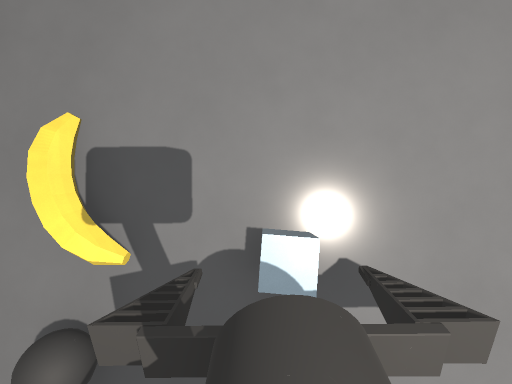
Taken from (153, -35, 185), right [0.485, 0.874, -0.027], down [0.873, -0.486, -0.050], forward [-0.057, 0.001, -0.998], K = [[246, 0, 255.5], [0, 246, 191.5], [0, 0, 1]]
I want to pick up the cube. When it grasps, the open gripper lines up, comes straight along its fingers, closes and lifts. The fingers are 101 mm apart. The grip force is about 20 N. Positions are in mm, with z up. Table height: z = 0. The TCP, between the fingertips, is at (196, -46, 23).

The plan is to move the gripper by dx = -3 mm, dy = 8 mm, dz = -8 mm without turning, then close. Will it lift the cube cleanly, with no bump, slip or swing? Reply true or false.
true

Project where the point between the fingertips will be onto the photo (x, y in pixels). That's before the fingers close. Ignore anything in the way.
(286, 256)

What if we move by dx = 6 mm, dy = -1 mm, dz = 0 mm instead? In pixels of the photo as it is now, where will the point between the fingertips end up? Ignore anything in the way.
(282, 278)
